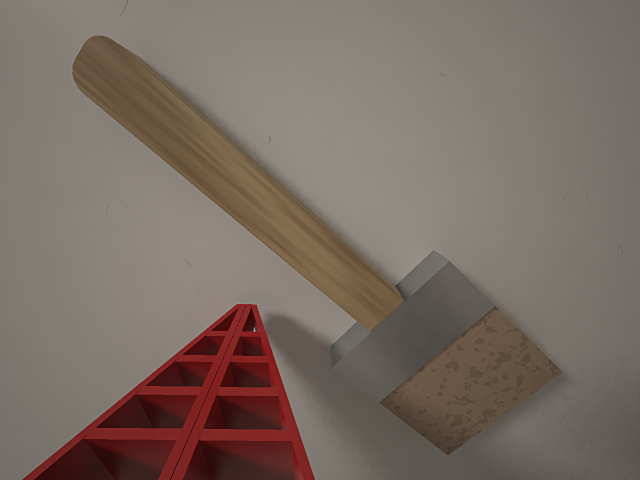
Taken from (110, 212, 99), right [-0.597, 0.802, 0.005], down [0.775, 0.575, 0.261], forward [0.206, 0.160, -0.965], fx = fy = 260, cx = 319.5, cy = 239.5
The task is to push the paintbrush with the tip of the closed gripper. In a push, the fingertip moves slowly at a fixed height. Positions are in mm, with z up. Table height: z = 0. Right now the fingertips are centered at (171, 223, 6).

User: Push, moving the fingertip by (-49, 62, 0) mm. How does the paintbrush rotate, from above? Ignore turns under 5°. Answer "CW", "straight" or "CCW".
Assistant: straight
